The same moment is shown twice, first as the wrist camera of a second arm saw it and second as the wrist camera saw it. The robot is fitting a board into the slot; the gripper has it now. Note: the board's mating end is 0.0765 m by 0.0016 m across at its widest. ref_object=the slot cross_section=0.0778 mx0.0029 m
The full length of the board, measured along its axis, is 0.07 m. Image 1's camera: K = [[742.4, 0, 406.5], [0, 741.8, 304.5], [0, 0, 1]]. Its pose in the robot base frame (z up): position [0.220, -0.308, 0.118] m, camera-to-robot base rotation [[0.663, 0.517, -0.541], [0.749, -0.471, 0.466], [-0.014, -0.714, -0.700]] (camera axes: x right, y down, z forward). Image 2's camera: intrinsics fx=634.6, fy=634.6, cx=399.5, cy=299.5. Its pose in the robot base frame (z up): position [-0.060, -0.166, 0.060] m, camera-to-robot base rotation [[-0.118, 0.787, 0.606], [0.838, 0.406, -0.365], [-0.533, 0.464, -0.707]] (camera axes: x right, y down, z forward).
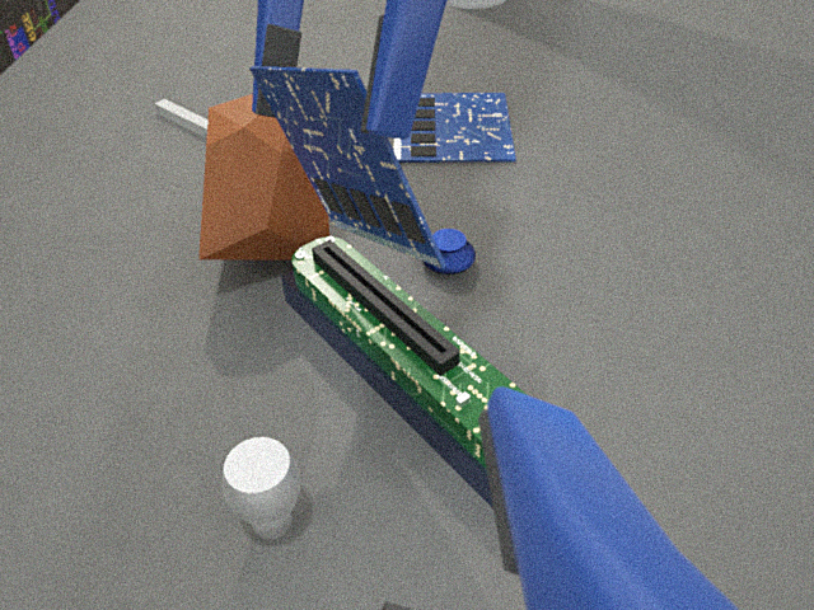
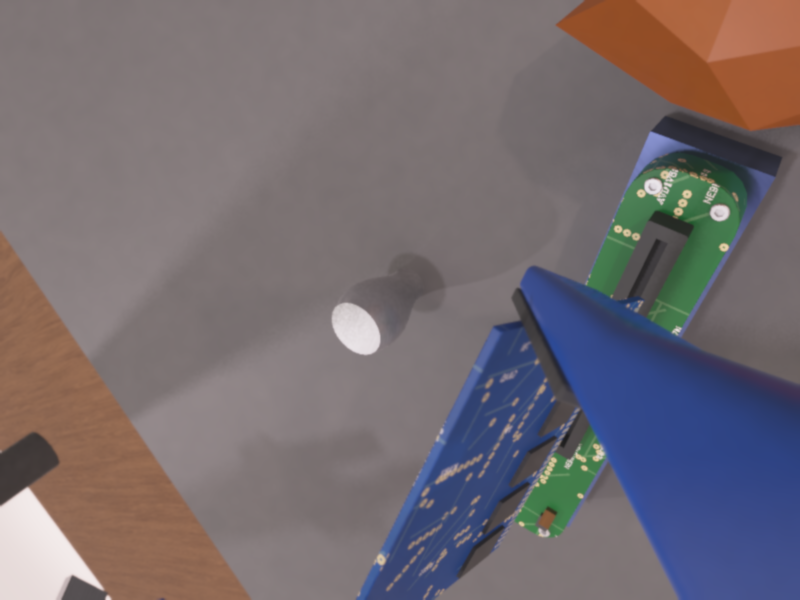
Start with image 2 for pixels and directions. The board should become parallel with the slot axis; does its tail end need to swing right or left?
right
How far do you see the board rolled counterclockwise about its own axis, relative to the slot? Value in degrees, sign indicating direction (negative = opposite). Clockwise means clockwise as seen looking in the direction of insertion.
-1
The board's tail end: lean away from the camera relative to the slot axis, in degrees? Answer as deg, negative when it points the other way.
-21
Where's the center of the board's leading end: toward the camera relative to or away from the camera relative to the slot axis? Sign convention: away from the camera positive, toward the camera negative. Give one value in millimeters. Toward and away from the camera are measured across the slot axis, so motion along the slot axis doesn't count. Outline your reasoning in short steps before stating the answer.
Image 2: leading end at [563, 431], slot at [603, 357]
Image 1: leading end at [384, 244], slot at [380, 296]
Let g be the gap along the axis, d the offset away from image 2's camera, and s the offset to the right in image 2
s ≈ 0.4 mm
In image 2 it looks 20.7 mm out along the axis: 0.61 g + 0.79 d = 20.7
In image 1 it looks 19.0 mm out along the axis: 0.72 g - 0.58 d + 0.37 s = 19.0
Solving: g = 29.2 mm, d = 3.7 mm
So: +3.7
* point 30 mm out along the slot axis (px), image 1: [377, 237]
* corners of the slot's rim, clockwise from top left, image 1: [322, 249], [328, 246], [446, 349], [440, 353]
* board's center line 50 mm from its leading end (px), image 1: [323, 123]
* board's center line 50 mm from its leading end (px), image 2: [457, 494]
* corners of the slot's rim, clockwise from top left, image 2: [655, 240], [667, 245], [564, 447], [555, 442]
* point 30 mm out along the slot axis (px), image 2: [565, 423]
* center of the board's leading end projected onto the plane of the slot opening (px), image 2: [599, 367]
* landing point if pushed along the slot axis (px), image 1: [386, 300]
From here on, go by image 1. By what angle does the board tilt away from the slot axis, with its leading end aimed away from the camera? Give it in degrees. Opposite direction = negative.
-11
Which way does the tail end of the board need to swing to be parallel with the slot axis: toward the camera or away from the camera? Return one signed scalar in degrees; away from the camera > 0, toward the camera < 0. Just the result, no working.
-11
